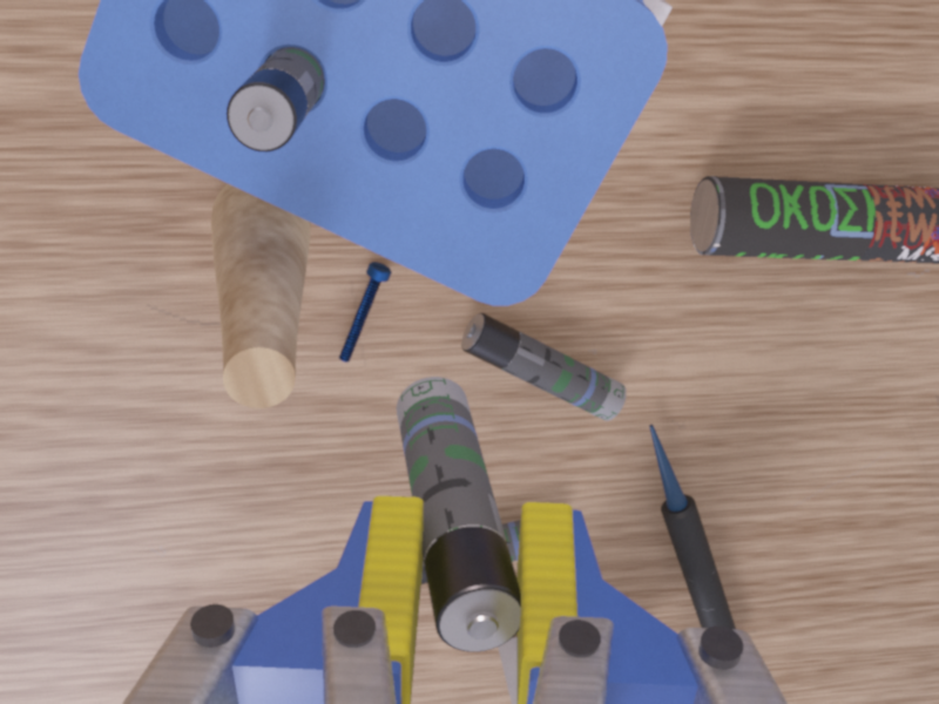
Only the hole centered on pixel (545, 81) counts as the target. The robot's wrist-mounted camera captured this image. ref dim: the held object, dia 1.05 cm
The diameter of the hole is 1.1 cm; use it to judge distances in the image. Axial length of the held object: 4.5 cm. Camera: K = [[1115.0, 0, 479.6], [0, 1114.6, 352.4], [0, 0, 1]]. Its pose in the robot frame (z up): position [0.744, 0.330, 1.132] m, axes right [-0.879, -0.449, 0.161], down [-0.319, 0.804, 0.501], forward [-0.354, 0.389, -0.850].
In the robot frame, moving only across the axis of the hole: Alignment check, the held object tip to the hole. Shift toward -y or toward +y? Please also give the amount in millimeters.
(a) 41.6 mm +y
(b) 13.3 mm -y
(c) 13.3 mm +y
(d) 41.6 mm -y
d
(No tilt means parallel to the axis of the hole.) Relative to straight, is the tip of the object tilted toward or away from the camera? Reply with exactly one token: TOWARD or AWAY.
TOWARD
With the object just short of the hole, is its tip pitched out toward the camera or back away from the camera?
Out toward the camera
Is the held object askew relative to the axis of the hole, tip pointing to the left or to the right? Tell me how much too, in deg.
left, 11°
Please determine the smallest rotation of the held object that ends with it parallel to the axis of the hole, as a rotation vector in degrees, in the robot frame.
[1, 12, 0]
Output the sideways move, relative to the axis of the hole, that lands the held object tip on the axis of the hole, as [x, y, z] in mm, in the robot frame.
[1.5, -41.6, -0.3]
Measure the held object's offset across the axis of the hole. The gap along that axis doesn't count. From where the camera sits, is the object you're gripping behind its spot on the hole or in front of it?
Behind
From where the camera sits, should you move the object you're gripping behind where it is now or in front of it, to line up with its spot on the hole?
In front
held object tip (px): [431, 405]
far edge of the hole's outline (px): [543, 114]
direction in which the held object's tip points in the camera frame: [-0.17, -0.52, 0.84]
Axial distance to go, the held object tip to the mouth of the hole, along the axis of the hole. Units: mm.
Can't tell exactly when looking along the axis: probably 31 to 51 mm. A side view would settle it.
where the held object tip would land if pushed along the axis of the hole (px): [445, 288]
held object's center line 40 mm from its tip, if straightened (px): [411, 569]
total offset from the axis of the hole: 41.6 mm
